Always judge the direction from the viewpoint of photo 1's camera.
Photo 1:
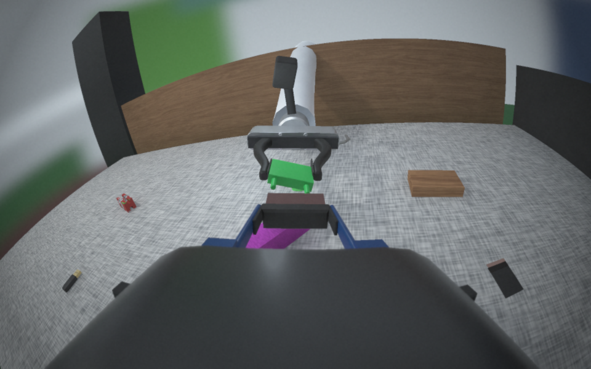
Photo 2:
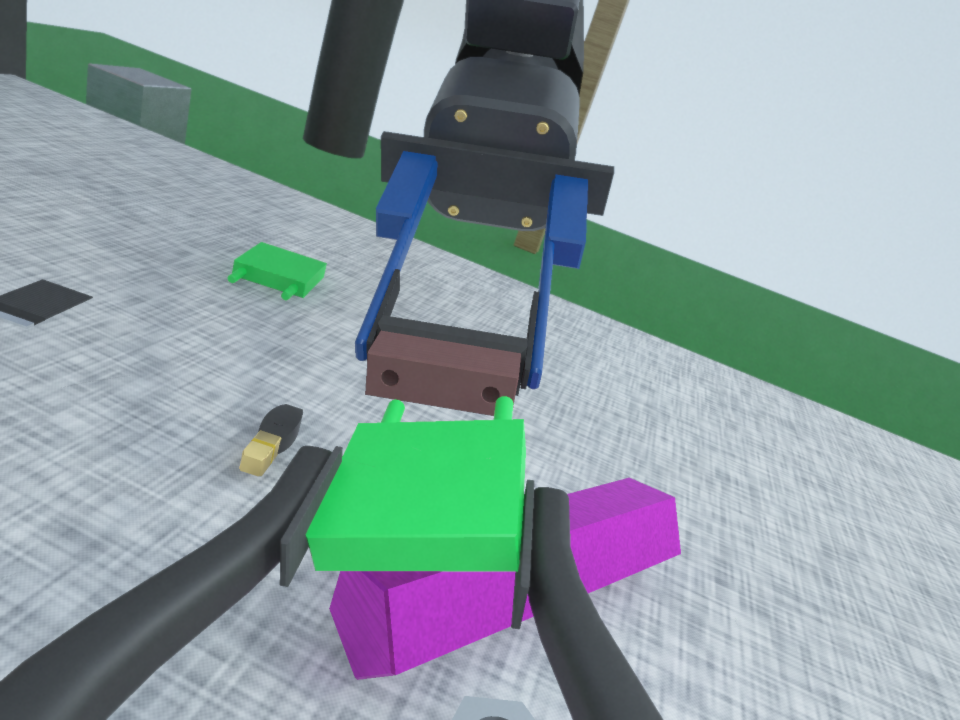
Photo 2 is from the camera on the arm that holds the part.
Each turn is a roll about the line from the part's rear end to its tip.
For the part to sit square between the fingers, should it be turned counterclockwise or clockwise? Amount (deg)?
counterclockwise, 12.4 degrees
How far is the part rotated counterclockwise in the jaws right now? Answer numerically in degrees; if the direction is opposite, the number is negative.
-12.4
